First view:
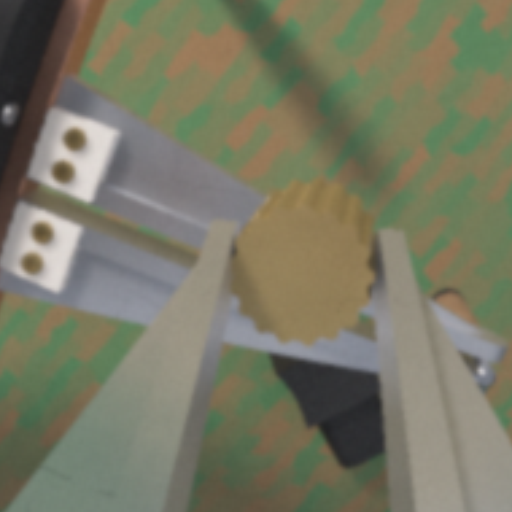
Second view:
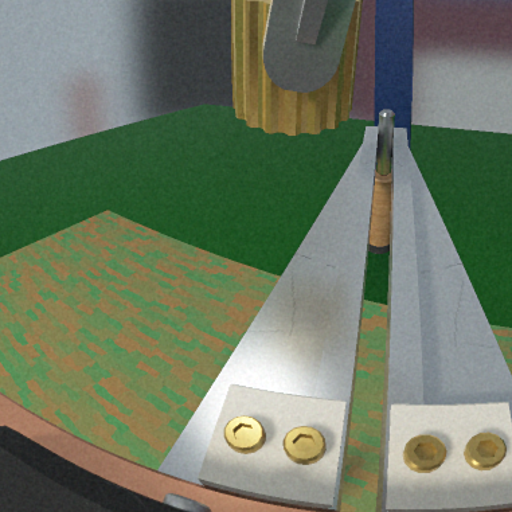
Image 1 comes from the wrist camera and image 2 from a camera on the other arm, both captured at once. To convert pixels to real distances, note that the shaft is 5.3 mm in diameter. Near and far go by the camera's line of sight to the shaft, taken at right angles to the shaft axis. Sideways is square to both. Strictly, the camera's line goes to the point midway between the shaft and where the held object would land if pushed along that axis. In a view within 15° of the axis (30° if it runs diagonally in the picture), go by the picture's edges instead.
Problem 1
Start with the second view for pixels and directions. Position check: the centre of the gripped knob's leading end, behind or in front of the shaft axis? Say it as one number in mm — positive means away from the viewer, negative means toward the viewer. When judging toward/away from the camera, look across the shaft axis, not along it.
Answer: -49.2

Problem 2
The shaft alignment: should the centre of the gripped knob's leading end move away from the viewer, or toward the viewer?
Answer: away

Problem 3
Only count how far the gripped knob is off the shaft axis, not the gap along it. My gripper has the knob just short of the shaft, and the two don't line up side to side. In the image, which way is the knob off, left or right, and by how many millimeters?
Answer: Left, 24.3 mm

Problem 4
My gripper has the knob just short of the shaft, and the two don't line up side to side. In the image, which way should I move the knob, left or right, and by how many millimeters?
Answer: Right, 24.3 mm

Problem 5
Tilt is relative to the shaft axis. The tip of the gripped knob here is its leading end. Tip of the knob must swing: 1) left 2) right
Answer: 2

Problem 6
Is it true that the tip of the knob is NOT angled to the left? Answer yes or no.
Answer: no

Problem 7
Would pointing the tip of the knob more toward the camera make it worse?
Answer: No

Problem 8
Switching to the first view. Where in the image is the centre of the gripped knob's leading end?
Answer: [313, 240]

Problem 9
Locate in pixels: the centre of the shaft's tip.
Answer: [485, 379]

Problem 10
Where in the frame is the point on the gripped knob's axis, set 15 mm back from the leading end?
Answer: [305, 262]

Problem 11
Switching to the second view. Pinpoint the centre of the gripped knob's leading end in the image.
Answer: [292, 105]

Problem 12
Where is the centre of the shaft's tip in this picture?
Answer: [387, 111]

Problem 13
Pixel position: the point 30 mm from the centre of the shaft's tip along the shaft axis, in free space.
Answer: [391, 22]

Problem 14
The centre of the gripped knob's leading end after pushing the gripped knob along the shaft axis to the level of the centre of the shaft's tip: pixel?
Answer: [296, 190]

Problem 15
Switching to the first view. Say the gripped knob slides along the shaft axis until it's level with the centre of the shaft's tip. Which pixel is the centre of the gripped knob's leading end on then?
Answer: [314, 220]

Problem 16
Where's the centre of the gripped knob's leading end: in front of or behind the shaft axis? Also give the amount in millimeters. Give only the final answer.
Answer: in front, 49.3 mm

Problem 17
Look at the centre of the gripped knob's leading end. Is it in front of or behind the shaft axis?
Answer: in front
